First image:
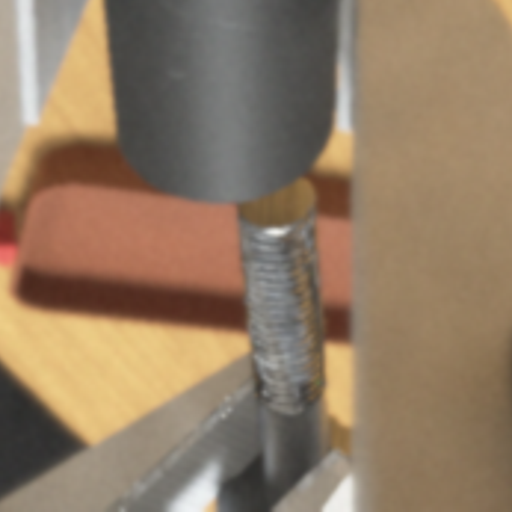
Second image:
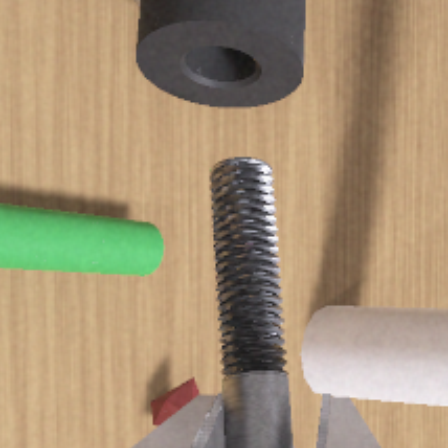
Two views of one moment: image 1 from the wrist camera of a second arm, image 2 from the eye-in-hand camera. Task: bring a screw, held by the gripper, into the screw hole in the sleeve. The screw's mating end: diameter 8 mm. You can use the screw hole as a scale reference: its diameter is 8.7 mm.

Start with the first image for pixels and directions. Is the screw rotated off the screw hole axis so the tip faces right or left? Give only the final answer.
left
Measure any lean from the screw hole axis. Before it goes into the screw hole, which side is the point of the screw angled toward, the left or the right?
It's angled toward the left.
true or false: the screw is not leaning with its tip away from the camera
false
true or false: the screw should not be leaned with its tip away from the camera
true
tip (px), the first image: (275, 198)
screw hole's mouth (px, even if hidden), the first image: (226, 111)
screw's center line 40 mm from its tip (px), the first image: (296, 461)
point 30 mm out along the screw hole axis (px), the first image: (233, 310)
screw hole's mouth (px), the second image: (220, 68)
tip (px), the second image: (241, 169)
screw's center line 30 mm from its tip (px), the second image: (257, 408)
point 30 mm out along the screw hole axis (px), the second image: (207, 302)
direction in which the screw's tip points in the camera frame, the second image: [-0.10, -0.96, 0.25]
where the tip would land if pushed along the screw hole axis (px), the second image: (245, 83)
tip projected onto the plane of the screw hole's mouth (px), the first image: (274, 114)
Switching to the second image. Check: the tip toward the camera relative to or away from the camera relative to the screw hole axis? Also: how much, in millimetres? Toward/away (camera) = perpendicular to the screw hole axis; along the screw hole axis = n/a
away, 3 mm
